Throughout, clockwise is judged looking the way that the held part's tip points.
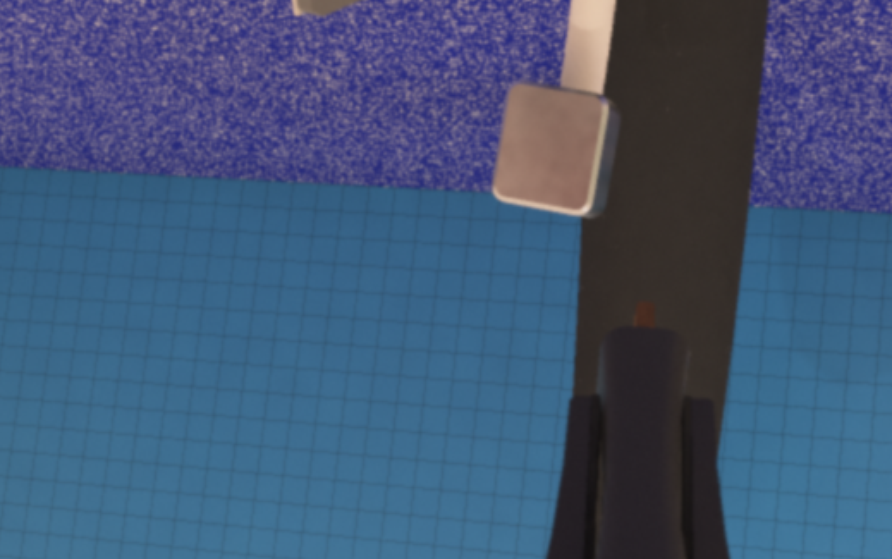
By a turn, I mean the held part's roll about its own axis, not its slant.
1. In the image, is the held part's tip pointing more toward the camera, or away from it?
away
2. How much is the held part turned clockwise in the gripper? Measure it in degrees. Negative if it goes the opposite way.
4
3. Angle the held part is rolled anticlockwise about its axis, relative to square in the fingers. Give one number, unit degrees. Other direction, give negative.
-4
